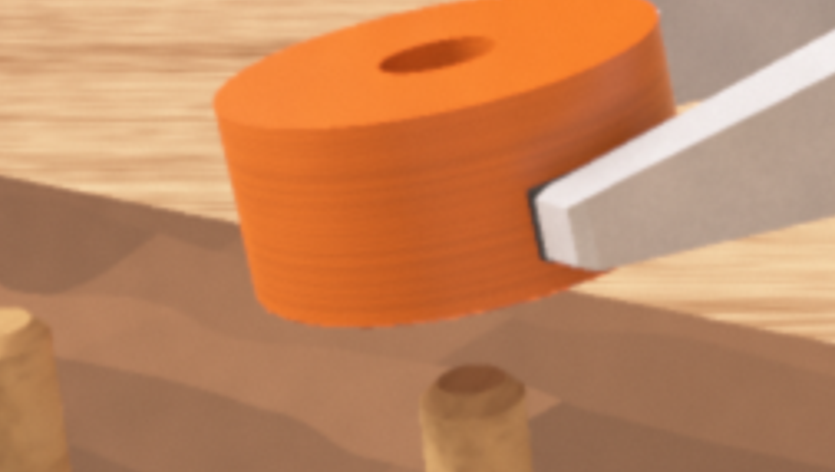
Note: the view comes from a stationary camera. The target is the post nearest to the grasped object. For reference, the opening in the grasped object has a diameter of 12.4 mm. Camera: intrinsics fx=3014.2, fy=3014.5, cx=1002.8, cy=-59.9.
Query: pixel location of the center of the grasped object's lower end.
(477, 243)
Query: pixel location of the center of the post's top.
(471, 379)
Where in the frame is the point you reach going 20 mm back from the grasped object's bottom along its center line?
(439, 63)
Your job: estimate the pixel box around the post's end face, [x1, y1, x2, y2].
[436, 364, 505, 394]
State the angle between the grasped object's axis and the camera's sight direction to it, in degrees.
73°
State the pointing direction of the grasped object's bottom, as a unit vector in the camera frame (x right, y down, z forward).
[0.15, 0.96, 0.23]
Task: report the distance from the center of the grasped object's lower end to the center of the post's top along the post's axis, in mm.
17.7 mm
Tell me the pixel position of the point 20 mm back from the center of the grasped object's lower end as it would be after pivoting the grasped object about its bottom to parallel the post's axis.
(461, 66)
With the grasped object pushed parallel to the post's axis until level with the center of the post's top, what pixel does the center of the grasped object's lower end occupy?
(490, 393)
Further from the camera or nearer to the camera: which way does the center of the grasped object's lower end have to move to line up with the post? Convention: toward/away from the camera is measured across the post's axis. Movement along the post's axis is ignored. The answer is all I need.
further
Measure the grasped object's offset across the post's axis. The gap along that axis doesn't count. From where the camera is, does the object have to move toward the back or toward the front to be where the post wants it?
back
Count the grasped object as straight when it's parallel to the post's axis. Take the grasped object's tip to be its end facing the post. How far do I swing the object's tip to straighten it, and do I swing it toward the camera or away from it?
6°, away from the camera
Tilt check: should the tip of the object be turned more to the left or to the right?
left
